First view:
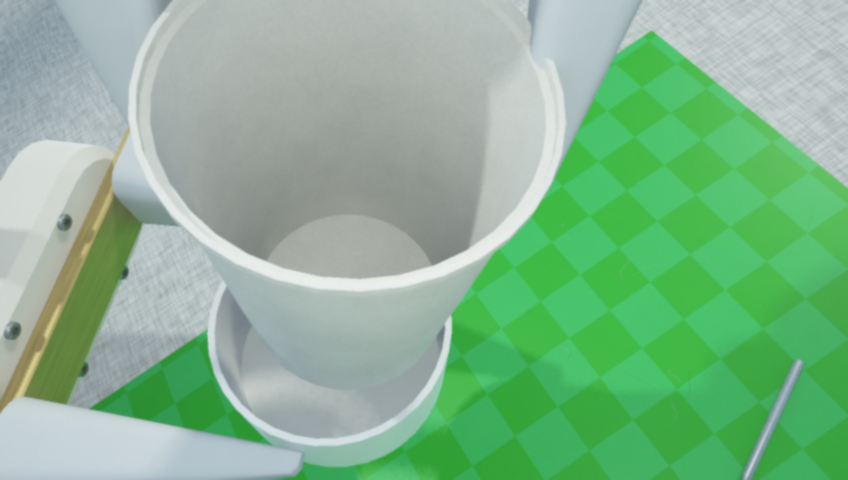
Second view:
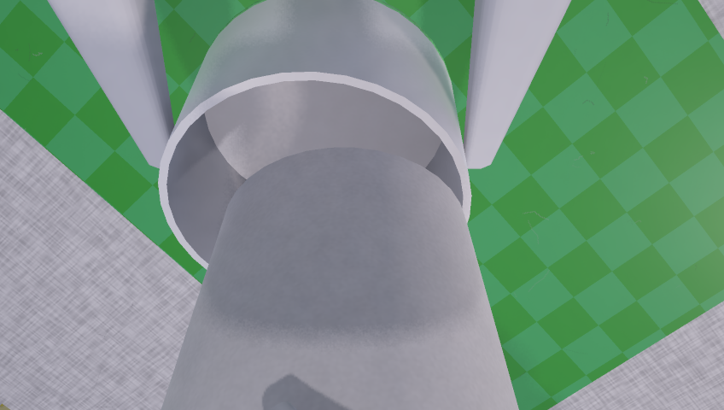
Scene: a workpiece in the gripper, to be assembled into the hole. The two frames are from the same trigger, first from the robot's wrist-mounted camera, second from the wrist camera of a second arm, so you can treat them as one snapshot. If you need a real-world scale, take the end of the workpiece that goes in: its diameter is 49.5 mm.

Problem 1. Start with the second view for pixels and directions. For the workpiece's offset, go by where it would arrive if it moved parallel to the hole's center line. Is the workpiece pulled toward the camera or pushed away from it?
pushed

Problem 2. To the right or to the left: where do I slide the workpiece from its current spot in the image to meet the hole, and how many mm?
To the left, 7 mm

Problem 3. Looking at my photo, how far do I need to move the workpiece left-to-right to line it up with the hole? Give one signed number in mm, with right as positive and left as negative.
-7 mm

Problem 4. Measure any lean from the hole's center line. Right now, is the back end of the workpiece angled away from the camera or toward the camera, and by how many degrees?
Away from the camera, 4 degrees
